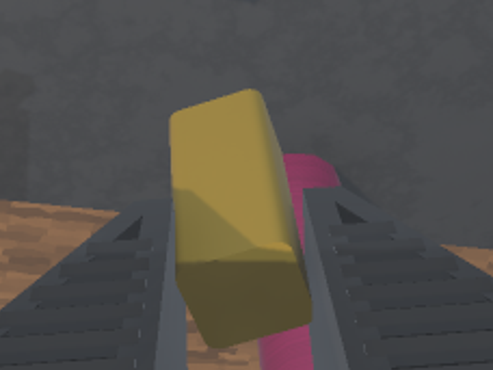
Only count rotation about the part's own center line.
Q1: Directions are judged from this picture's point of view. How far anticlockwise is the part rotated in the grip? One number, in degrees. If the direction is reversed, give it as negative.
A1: 14

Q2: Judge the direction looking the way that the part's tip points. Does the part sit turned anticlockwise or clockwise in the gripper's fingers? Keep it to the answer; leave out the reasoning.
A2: Anticlockwise

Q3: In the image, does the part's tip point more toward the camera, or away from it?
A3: Away

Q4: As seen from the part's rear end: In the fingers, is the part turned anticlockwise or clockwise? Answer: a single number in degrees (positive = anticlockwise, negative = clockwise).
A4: 14
